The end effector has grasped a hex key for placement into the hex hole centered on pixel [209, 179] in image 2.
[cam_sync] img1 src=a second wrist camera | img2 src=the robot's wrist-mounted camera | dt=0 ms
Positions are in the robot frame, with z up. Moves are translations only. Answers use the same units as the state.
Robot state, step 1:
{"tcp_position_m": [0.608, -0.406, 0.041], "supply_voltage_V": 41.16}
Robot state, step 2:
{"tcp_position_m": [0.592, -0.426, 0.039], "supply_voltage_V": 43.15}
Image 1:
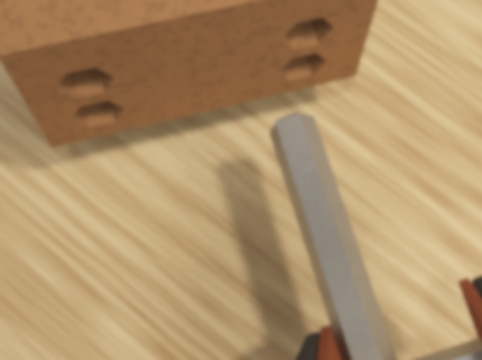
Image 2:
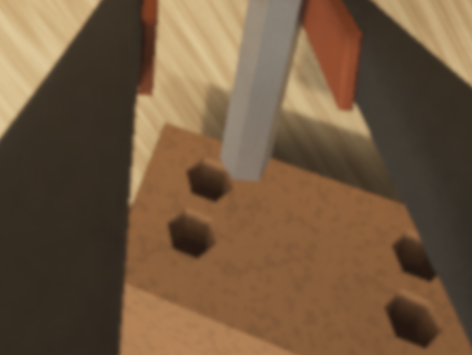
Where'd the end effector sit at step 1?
[0.608, -0.406, 0.041]
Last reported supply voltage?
43.15 V
